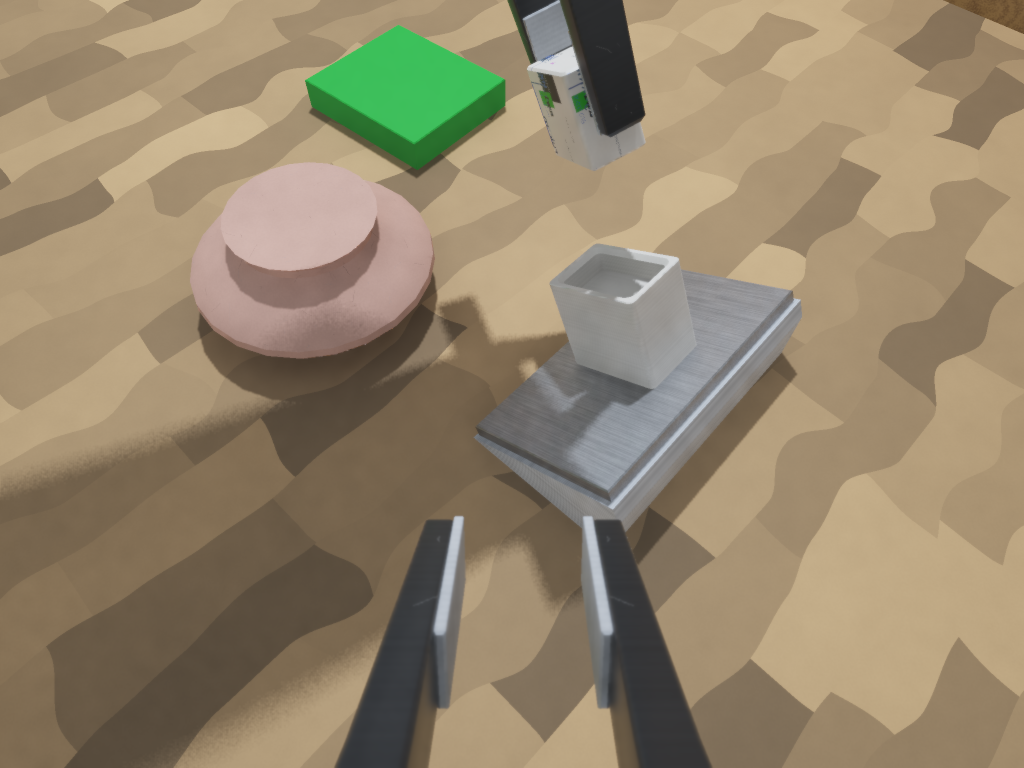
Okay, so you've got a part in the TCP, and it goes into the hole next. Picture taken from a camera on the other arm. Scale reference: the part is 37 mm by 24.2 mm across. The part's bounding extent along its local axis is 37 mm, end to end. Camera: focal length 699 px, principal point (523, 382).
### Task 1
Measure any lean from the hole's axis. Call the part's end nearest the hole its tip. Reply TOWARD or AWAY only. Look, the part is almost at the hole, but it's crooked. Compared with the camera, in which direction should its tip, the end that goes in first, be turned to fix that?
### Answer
AWAY
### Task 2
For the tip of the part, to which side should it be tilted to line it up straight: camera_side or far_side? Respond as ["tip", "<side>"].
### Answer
["tip", "far_side"]
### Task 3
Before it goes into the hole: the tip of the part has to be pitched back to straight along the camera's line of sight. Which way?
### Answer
Away from the lens
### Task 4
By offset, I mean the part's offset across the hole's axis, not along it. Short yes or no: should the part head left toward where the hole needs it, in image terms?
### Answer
Yes
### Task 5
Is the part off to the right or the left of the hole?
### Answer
It's off to the right.
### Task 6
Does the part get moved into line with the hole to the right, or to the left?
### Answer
left
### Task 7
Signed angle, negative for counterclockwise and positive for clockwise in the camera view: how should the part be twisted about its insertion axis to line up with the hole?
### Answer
-23°
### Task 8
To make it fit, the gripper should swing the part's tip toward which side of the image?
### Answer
Left
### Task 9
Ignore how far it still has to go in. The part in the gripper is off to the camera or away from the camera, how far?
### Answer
Away from the camera, 17.5 mm.
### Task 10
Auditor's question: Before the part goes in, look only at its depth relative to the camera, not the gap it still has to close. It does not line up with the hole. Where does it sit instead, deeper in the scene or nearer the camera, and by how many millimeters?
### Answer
Deeper in the scene, 17.5 mm
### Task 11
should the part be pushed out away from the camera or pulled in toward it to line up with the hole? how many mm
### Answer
pulled in toward the camera, 17.5 mm
